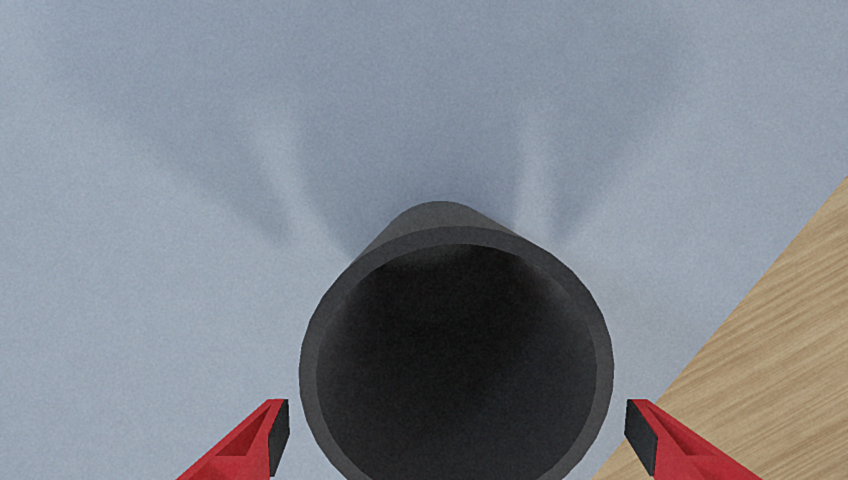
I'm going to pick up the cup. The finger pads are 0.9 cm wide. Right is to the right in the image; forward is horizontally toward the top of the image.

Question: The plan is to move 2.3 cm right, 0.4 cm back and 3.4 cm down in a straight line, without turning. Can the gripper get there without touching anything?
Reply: No
